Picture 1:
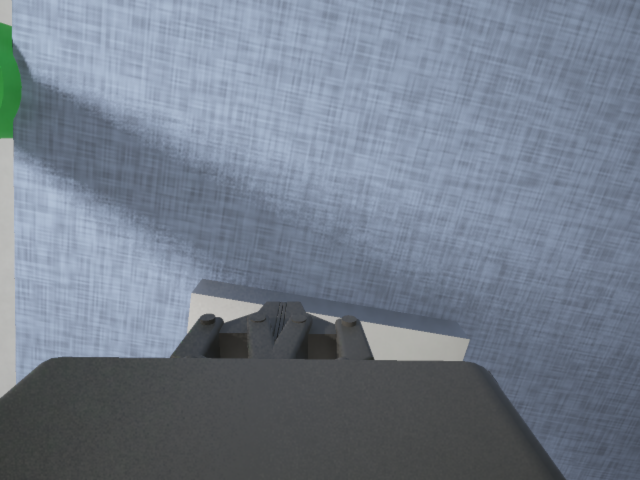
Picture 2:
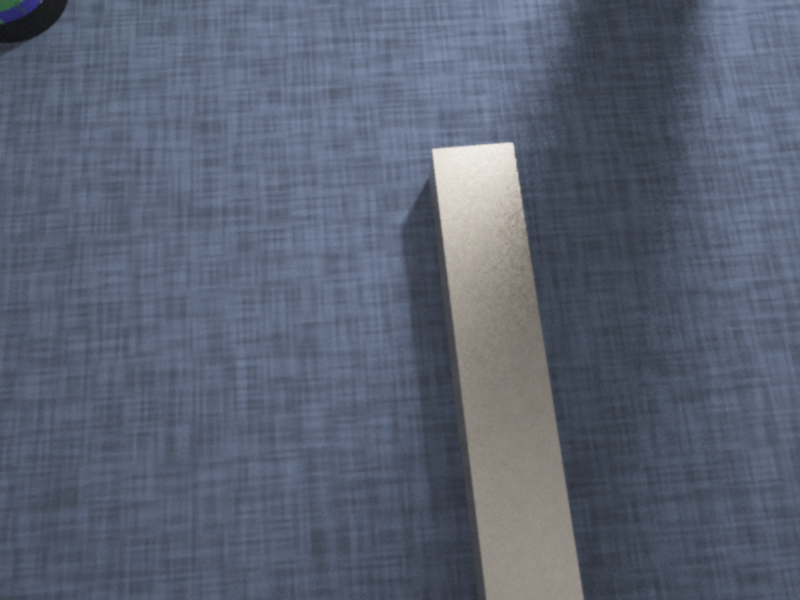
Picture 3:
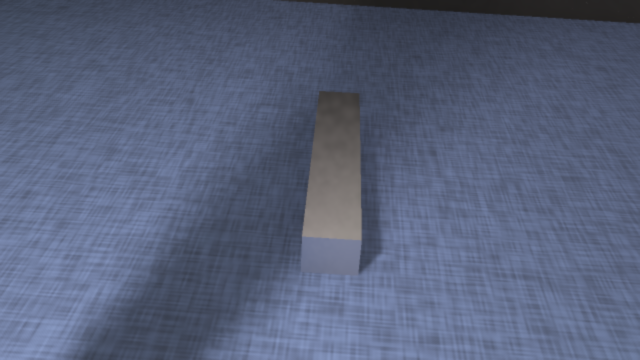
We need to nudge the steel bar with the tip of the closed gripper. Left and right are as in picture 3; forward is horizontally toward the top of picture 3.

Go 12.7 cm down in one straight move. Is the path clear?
Yes
